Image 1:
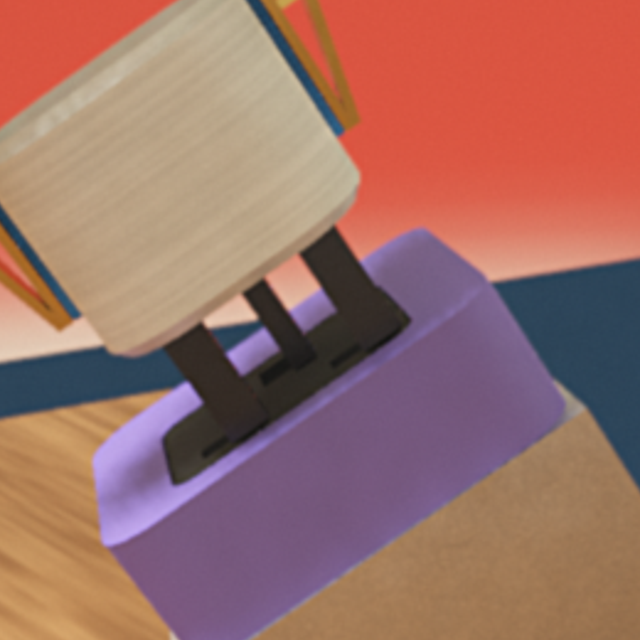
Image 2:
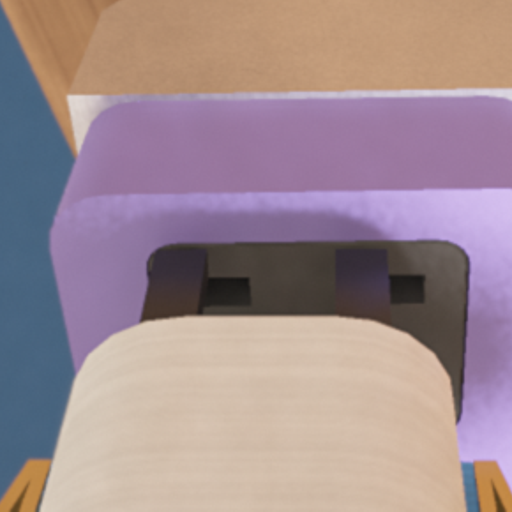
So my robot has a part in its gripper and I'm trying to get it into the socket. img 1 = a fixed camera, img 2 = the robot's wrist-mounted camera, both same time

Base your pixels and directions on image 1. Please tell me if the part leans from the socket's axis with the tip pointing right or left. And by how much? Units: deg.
0°

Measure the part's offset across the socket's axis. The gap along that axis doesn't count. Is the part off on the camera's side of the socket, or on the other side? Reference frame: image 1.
the camera's side

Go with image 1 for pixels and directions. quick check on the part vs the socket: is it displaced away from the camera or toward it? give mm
toward the camera, 5.7 mm

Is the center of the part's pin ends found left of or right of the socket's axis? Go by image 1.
right
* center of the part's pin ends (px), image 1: [310, 370]
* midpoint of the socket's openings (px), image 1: [280, 382]
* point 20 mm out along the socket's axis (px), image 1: [200, 267]
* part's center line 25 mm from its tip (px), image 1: [207, 223]
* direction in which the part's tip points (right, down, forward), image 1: [0.55, 0.76, 0.35]
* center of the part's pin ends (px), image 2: [274, 315]
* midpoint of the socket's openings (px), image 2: [311, 345]
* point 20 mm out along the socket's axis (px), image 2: [307, 471]
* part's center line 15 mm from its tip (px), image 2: [268, 407]
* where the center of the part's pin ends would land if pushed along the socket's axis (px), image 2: [274, 314]
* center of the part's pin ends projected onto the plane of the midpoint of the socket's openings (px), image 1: [311, 371]

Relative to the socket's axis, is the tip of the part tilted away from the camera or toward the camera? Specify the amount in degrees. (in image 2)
0°
